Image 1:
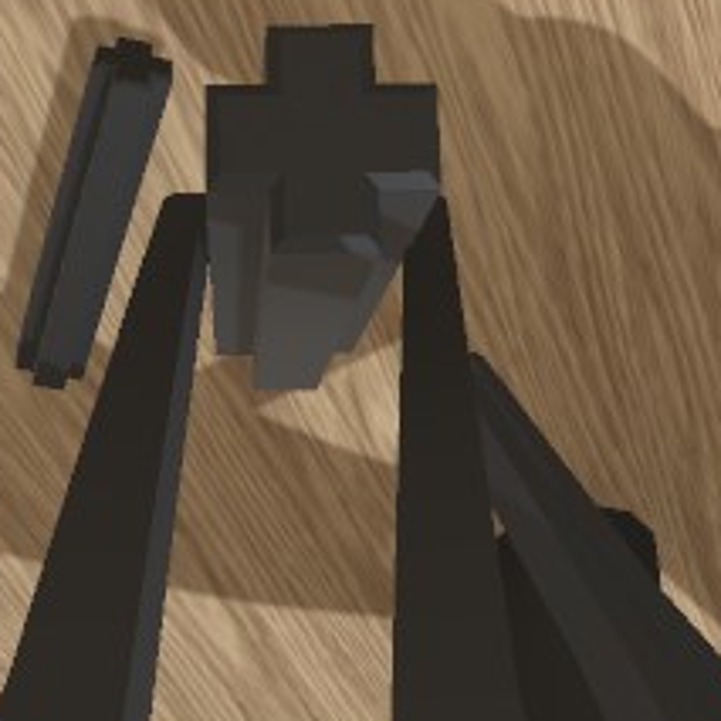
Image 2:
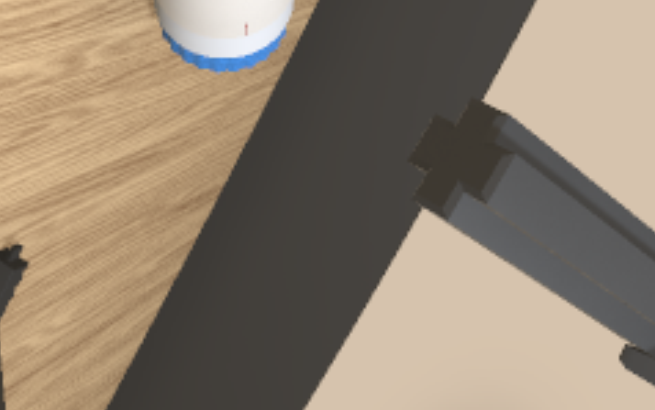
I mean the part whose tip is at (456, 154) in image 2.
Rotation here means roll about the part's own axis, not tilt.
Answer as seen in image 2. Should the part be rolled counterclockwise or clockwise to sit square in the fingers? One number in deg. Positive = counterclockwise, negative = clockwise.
3
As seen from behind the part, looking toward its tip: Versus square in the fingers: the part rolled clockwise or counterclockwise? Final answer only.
counterclockwise
